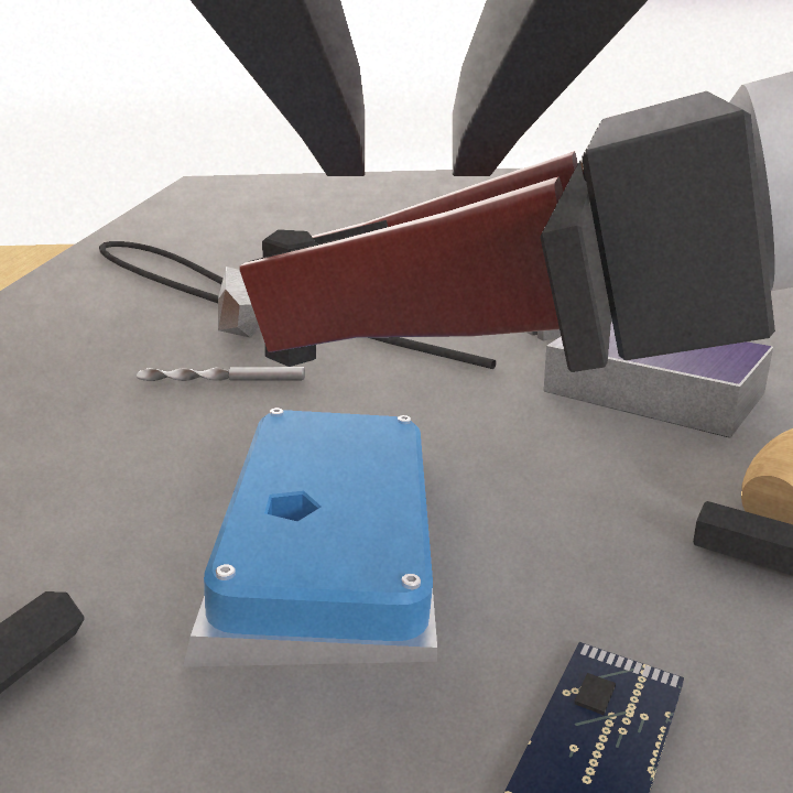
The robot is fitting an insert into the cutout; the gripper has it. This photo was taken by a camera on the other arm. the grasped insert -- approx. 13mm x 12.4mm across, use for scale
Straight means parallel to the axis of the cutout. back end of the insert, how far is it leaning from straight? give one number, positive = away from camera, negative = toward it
-7°

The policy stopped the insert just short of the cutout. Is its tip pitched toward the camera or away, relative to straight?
Its tip is pitched away from the camera.

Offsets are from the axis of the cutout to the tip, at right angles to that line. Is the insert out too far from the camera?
Yes

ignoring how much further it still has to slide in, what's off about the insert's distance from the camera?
it's too far

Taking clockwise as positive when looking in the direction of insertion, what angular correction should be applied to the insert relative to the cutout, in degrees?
-16°
